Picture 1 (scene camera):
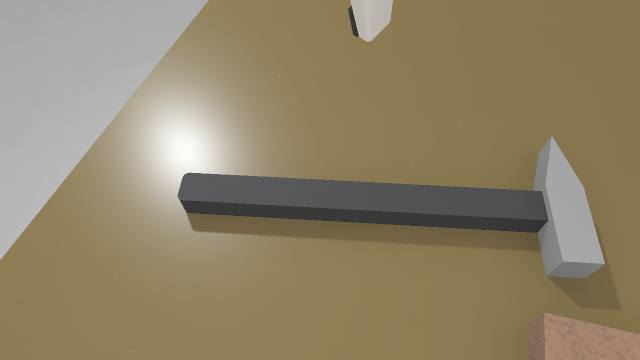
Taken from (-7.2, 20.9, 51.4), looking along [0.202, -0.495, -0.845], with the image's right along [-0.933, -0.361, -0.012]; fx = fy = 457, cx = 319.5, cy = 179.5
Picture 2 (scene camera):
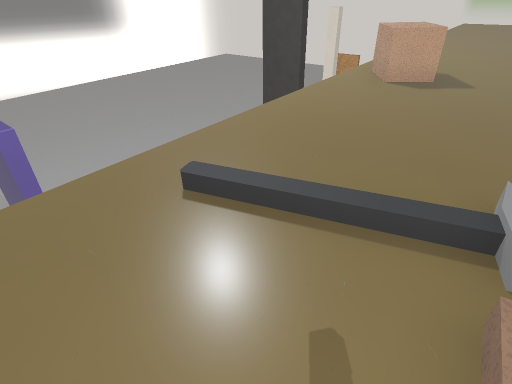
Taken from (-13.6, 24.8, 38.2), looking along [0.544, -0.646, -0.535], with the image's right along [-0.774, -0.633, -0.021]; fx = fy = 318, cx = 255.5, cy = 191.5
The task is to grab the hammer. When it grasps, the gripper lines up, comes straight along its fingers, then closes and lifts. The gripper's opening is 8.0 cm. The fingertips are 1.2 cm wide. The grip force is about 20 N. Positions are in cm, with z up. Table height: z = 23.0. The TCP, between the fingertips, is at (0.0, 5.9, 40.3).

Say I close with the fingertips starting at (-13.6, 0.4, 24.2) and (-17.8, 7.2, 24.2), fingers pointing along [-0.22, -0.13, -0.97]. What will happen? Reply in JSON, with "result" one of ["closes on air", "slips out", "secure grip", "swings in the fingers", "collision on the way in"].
{"result": "secure grip"}
